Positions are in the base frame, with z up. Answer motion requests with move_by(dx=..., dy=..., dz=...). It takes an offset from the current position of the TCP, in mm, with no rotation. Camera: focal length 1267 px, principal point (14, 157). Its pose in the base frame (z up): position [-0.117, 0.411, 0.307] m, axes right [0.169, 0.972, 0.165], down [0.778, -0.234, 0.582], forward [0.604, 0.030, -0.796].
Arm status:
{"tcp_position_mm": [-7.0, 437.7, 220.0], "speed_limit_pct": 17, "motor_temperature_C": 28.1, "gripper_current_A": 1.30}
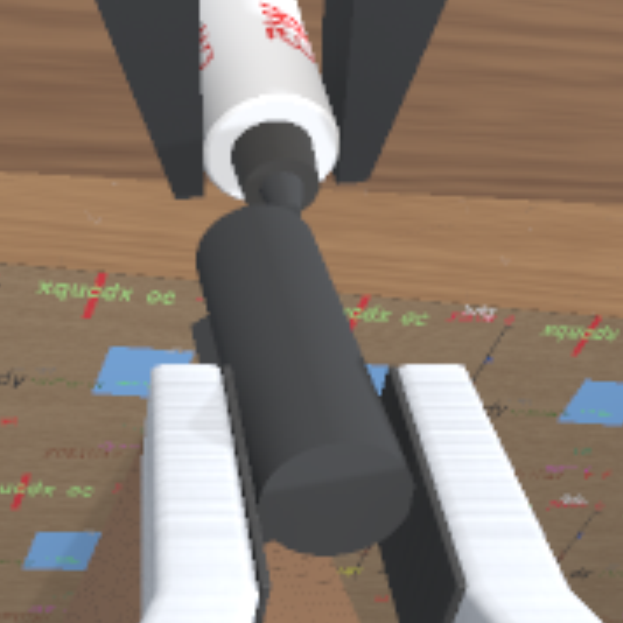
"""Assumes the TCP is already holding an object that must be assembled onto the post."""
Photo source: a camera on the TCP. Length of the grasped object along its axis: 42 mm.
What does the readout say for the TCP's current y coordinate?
437.7 mm
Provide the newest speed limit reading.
17%
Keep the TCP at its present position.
move_by(dx=0.0, dy=0.0, dz=0.0)
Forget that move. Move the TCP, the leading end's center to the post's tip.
move_by(dx=0.4, dy=6.5, dz=-6.3)
